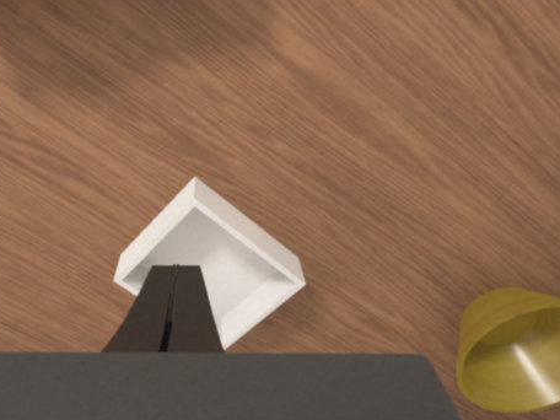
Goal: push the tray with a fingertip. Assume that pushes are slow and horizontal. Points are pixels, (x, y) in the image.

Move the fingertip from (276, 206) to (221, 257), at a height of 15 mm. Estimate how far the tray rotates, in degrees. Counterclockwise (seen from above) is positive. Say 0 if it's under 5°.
0
